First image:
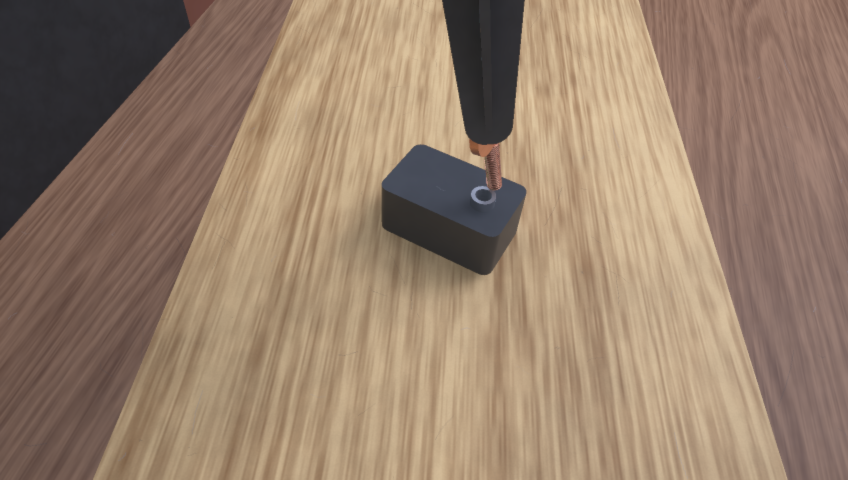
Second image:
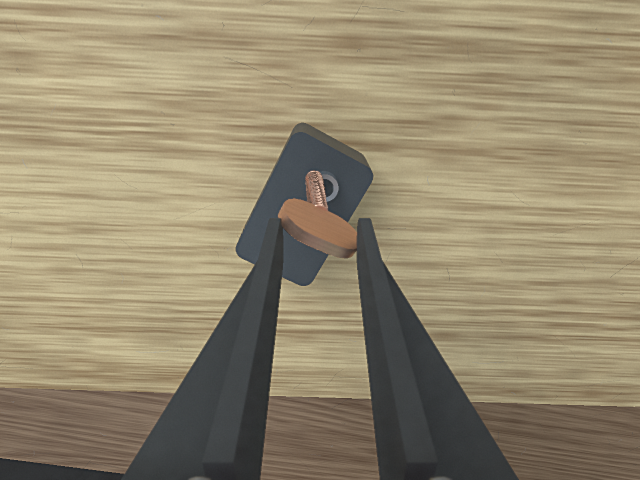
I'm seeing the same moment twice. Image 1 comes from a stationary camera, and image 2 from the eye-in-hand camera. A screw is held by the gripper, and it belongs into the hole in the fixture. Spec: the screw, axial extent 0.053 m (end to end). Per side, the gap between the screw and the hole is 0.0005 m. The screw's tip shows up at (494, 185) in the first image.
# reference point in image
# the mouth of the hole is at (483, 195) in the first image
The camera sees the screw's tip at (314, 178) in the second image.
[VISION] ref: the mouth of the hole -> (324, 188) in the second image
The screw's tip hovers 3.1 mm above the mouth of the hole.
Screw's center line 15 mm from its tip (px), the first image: (492, 165)
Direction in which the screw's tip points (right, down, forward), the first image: [0.15, 0.59, 0.79]
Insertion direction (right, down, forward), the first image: [-0.05, 0.64, 0.77]
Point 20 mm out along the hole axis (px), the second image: (324, 201)
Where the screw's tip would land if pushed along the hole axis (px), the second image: (314, 176)
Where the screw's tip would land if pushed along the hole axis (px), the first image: (493, 189)

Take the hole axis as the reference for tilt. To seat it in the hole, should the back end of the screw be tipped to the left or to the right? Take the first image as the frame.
right

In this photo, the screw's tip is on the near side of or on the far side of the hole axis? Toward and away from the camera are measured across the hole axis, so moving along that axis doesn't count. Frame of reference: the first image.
Far side

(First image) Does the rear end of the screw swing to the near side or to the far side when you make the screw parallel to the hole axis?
Far side

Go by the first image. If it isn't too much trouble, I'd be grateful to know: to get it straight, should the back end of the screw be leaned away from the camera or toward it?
Away
